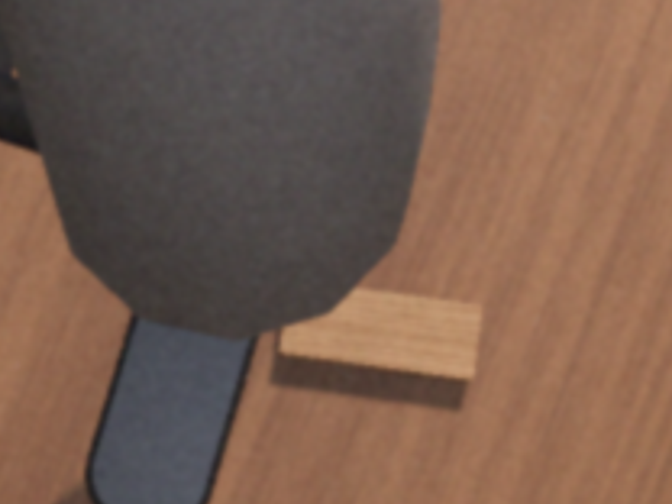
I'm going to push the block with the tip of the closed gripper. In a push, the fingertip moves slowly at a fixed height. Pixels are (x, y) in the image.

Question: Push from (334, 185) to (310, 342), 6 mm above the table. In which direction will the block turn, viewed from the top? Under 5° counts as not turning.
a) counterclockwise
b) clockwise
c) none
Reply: a
